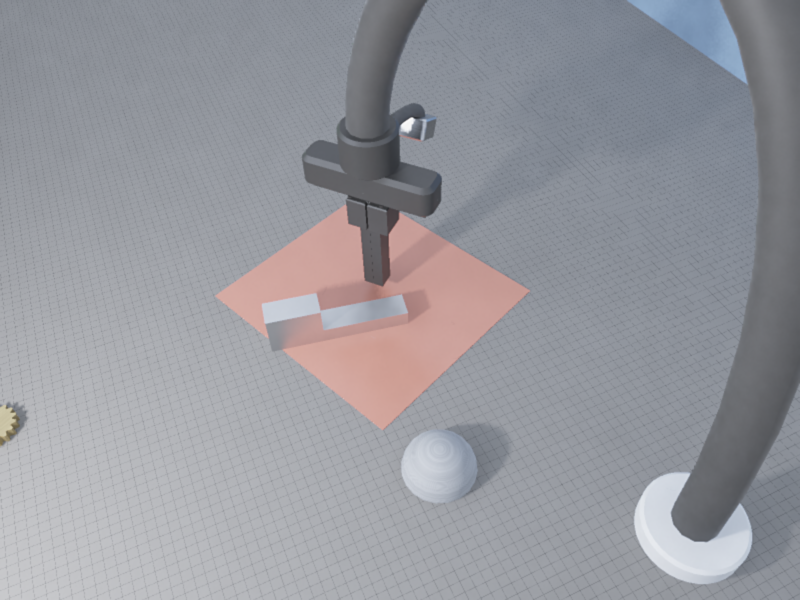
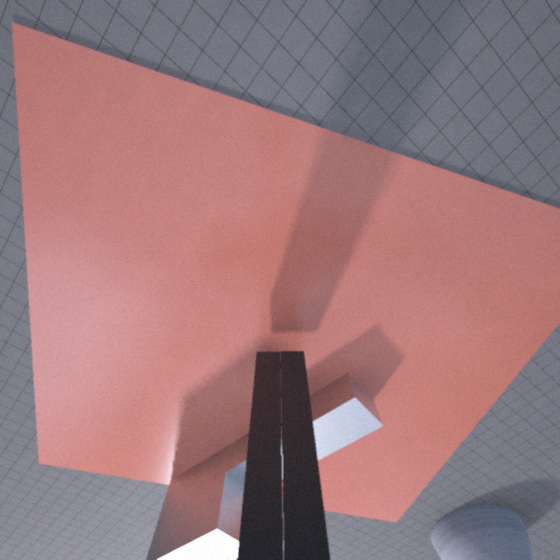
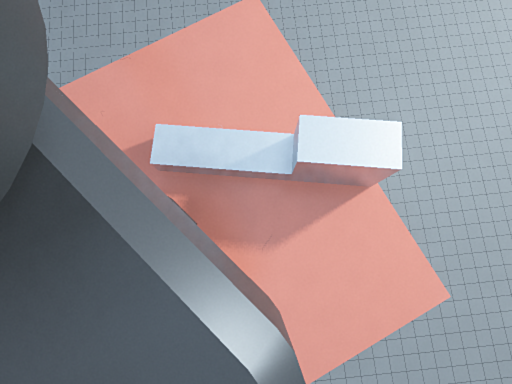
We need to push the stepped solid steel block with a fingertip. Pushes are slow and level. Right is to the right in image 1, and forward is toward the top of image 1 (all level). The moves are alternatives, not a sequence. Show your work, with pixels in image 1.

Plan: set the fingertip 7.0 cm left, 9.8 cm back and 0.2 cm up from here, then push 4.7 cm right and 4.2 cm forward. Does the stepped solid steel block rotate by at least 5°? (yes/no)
Center of mass: [321, 320]
Path: [307, 348] to [355, 316]
Looking along the push, its line passes 1.7 cm right of the center of mass.
Pushing on the right turns it counterclockwise.
Answer: yes

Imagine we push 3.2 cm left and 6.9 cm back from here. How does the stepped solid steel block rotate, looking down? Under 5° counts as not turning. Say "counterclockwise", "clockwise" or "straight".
Center of mass: [321, 320]
Path: [377, 278] to [345, 327]
Looking along the push, its line passes 2.5 cm left of the center of mass.
Pushing on the left turns it clockwise.
Answer: clockwise

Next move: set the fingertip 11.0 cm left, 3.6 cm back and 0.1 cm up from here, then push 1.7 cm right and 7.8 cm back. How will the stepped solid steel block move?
Center of mass: [321, 320]
Path: [275, 303] to [282, 361]
Looking along the push, its line passes 4.5 cm right of the center of mass.
Pushing on the right turns it counterclockwise.
Answer: It slides, and turns counterclockwise by about 45° (seen from above).

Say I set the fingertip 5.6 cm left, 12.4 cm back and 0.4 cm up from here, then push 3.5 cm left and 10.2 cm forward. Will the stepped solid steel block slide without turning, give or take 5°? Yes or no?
Center of mass: [321, 320]
Path: [318, 368] to [293, 292]
Looking along the push, its line passes 1.8 cm left of the center of mass.
Pushing on the left turns it clockwise.
Answer: No

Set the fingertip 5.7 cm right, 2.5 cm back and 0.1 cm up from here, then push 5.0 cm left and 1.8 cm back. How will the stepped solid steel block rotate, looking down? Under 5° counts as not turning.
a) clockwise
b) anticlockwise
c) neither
Center of mass: [321, 320]
Path: [429, 294] to [383, 307]
Looking along the push, its line passes 0.1 cm left of the center of mass.
That leaves almost no lever to turn it.
Answer: c

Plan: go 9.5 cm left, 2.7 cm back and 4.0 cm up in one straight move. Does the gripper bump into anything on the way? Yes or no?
Path of the gripper's tip: [377, 278] to [284, 272]
Height above the table: 1.1 cm to 5.1 cm
Nothing is in the way.
Answer: No
